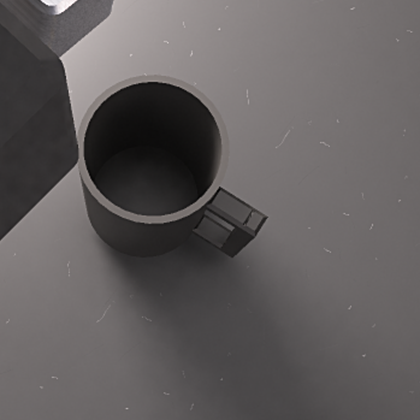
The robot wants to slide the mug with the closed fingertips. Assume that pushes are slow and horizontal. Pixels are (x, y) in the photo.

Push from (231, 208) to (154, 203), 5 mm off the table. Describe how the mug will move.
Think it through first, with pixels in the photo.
In the photo, it goes mostly left.
The center of mass is at (157, 186). Projected to the push's height, it's at (153, 203).
The push's line passes through the center of mass.
Pushing left, through the center of mass, slides it with almost no turn.
Answer: It slides along with almost no turn.
